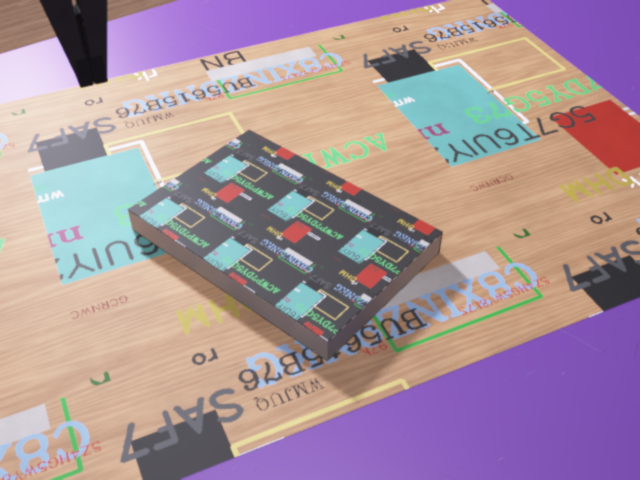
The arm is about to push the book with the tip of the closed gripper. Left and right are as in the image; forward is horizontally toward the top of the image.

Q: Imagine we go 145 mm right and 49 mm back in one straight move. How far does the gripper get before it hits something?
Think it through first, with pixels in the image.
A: Path of the gripper's tip: (92, 80) to (356, 133)
Height above the table: 168 mm to 168 mm
Nothing is in the way.
Answer: All the way
